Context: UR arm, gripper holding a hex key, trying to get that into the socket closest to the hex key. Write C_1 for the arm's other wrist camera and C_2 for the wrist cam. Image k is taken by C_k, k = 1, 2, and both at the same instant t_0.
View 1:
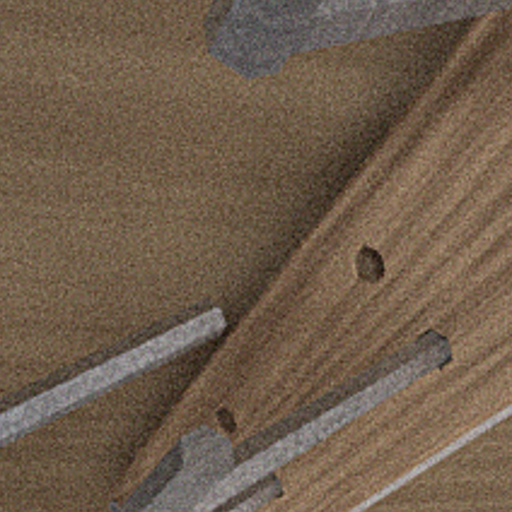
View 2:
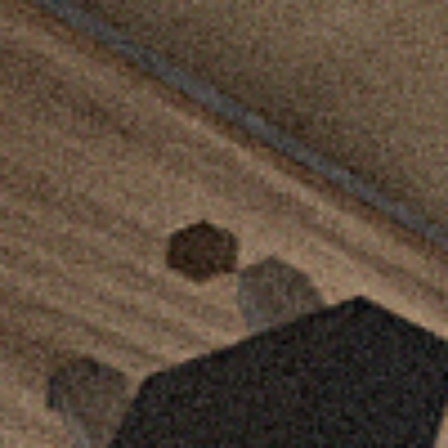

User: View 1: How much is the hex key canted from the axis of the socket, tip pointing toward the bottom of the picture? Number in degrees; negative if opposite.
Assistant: -2
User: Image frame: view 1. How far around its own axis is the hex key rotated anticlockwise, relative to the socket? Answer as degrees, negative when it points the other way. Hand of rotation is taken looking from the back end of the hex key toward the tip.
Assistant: +1
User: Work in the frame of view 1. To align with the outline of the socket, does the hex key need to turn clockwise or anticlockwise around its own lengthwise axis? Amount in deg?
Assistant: 1 deg clockwise
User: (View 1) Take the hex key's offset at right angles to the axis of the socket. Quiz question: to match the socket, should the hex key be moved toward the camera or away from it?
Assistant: Toward it
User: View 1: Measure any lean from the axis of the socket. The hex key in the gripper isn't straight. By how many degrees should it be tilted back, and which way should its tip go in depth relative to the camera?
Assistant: 10°, tip away from the camera
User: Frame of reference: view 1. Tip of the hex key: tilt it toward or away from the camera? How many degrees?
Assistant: Away, 10°
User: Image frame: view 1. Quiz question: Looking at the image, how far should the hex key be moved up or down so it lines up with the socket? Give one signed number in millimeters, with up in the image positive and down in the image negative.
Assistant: -2.6 mm
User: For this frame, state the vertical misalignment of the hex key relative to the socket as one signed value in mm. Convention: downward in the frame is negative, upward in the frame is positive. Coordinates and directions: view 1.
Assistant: +2.6 mm
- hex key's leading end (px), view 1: [215, 315]
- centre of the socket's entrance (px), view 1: [367, 265]
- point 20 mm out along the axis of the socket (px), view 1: [276, 308]
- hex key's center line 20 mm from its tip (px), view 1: [89, 378]
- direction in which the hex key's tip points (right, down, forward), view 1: [0.79, -0.44, 0.43]
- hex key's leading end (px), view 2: [270, 286]
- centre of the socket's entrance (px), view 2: [202, 251]
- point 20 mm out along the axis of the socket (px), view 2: [263, 325]
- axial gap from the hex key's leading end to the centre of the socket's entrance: 0.0260 m
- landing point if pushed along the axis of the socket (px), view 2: [188, 193]
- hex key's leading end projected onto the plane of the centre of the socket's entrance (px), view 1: [337, 260]
